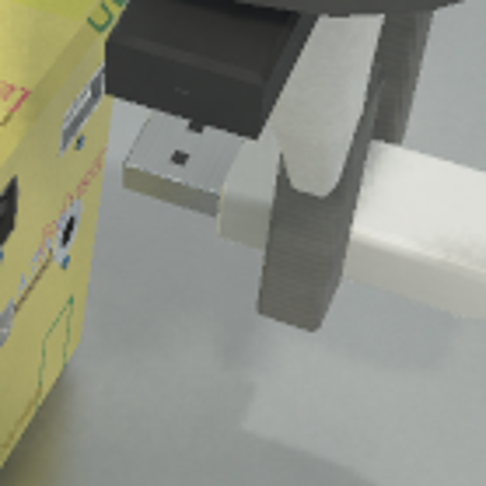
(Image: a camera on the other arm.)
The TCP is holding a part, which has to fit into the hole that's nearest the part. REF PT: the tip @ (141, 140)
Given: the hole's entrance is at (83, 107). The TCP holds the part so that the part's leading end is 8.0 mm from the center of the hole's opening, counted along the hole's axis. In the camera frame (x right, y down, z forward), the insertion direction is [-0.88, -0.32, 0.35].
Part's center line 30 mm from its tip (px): (392, 219)
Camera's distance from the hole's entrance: 22.1 cm
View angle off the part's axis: 77°
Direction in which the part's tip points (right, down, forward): [-0.88, -0.32, 0.35]
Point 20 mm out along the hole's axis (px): (243, 157)
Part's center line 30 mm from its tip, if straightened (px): (392, 219)
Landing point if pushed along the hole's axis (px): (78, 120)
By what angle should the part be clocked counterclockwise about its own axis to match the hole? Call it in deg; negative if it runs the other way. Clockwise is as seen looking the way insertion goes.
-13
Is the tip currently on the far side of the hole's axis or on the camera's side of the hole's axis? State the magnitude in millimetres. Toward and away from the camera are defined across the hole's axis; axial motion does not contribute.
0 mm
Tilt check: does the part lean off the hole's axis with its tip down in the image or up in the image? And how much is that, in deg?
0°
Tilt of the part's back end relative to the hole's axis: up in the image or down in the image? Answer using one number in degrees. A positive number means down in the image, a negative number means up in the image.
0
